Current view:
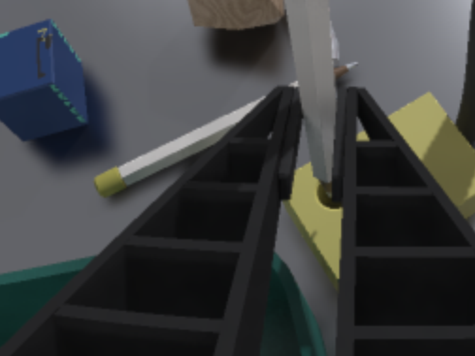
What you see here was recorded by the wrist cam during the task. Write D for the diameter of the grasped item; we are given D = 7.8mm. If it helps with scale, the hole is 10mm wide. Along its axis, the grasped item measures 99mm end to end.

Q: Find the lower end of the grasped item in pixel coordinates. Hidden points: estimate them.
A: [330, 195]
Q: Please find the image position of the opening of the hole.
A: [334, 191]
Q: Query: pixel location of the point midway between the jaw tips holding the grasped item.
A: [320, 98]
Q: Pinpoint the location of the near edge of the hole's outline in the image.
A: [336, 208]
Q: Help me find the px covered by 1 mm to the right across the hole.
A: 3.6
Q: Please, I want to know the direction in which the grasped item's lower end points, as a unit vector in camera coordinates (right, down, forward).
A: [0.04, 0.53, 0.85]
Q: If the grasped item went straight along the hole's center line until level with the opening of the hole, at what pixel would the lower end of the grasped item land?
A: [331, 203]
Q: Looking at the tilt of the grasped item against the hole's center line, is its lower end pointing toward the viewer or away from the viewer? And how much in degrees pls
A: 3.3° toward
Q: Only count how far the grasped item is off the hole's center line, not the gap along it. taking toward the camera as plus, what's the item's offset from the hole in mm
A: +3.4 mm
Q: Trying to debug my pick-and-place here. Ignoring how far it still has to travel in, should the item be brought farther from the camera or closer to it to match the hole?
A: Farther
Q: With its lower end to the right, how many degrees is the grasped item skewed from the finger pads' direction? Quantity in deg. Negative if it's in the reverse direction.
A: +1.3
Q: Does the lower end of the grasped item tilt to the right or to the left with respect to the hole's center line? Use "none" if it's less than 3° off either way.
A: none
